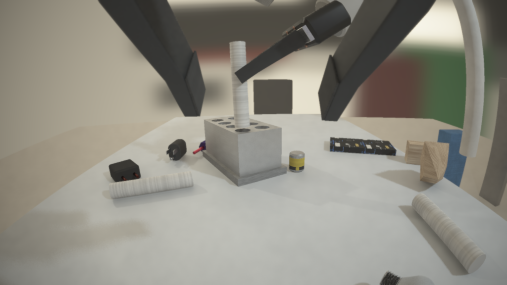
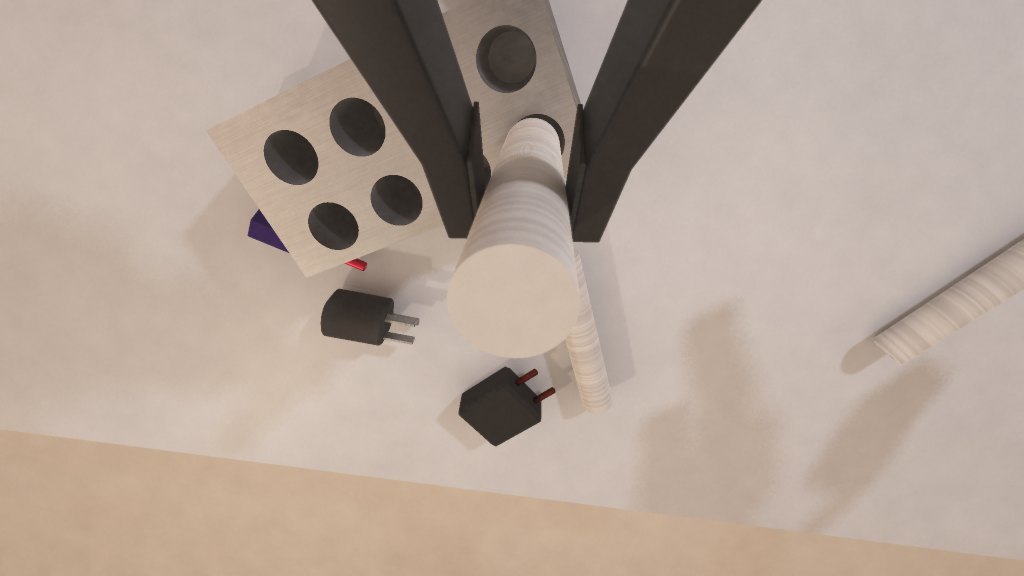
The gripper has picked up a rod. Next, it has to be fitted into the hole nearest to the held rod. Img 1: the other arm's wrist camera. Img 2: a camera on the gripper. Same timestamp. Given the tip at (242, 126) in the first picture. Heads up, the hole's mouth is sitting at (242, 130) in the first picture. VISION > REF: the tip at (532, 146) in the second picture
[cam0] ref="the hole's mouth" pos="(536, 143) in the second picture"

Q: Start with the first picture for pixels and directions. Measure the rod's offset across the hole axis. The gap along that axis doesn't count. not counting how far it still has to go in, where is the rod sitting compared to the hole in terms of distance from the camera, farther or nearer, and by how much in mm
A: farther, 1.7 mm
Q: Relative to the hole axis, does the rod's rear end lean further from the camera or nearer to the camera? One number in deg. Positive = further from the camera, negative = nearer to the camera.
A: 2
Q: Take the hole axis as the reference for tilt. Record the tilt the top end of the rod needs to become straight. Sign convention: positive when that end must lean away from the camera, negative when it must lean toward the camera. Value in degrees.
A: -2°
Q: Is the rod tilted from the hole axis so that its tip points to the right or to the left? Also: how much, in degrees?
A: 2 degrees right
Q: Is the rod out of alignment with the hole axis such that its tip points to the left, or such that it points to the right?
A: right
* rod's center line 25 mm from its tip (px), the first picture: (241, 107)
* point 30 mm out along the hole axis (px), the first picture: (241, 107)
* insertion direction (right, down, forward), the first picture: [0.02, 0.96, 0.28]
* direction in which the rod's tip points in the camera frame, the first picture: [0.05, 0.97, 0.25]
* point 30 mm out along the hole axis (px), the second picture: (538, 161)
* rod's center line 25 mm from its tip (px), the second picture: (530, 164)
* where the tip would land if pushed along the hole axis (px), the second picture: (532, 144)
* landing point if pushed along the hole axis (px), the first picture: (242, 129)
